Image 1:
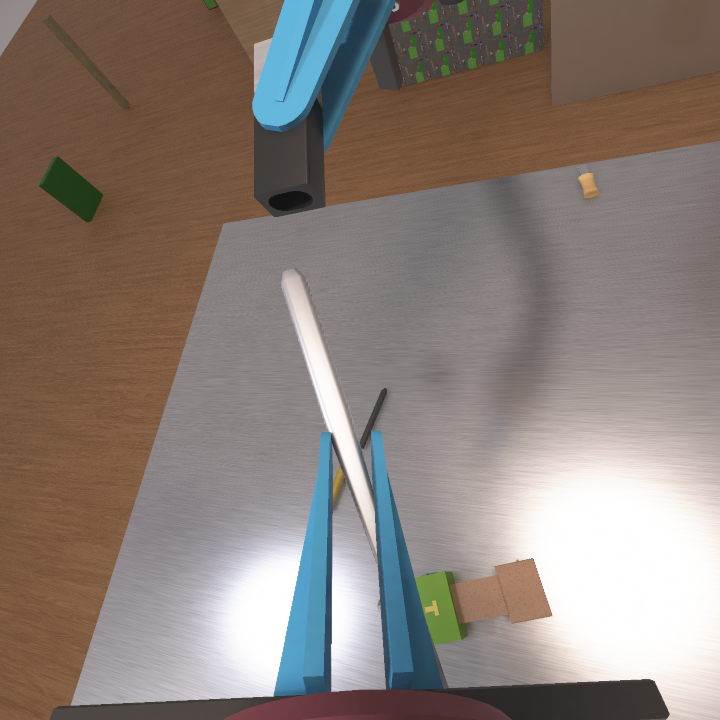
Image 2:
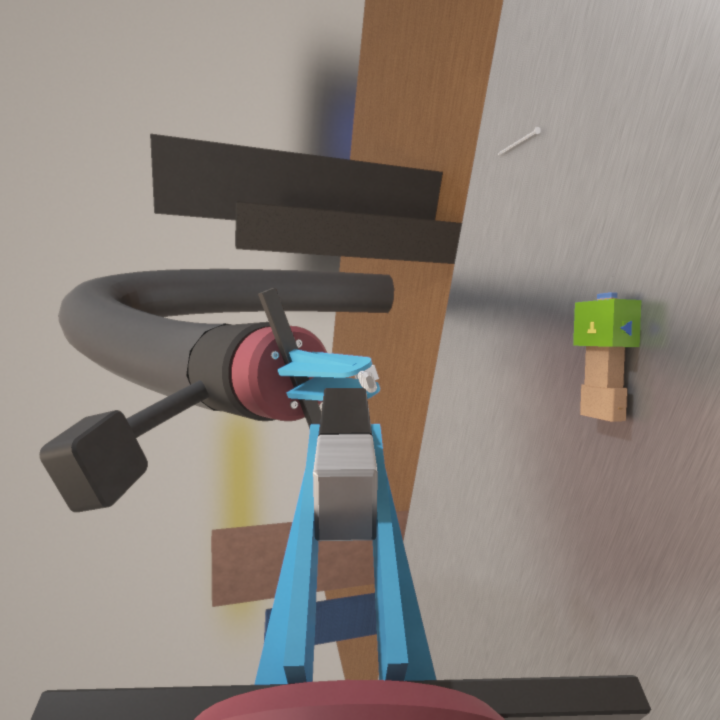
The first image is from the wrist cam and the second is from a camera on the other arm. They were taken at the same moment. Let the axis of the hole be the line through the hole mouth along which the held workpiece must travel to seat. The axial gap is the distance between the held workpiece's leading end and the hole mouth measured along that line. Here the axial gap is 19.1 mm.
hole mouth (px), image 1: (290, 201)
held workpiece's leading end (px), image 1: (290, 271)
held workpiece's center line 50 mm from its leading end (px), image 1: (336, 412)
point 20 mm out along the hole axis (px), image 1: (291, 260)
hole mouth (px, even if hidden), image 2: (345, 413)
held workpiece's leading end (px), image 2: (370, 382)
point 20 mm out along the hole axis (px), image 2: (345, 393)
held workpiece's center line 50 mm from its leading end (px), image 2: (363, 379)
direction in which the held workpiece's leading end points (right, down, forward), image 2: [0.04, -0.02, -1.00]
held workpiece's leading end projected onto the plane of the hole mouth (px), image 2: (373, 399)
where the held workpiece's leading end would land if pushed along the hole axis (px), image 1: (289, 218)
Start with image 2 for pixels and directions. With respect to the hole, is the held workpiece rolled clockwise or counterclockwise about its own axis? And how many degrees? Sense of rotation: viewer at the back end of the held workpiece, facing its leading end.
clockwise, 18°
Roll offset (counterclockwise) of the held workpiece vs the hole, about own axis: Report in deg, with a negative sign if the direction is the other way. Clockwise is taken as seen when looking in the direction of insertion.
-18
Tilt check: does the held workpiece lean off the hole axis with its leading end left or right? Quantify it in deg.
right, 2°
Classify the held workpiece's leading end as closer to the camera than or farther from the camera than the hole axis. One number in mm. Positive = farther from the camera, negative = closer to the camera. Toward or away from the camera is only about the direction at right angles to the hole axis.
-4
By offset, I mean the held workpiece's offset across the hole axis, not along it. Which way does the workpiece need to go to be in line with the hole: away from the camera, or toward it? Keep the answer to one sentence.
It needs to go away from the camera.
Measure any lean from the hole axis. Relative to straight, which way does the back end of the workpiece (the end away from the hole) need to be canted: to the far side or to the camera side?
Camera side
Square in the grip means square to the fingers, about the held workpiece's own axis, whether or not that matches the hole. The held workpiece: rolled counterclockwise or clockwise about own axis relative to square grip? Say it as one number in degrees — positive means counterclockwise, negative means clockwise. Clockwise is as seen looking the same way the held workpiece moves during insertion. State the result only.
1
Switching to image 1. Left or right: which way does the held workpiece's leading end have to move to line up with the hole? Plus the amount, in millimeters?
right, 1 mm
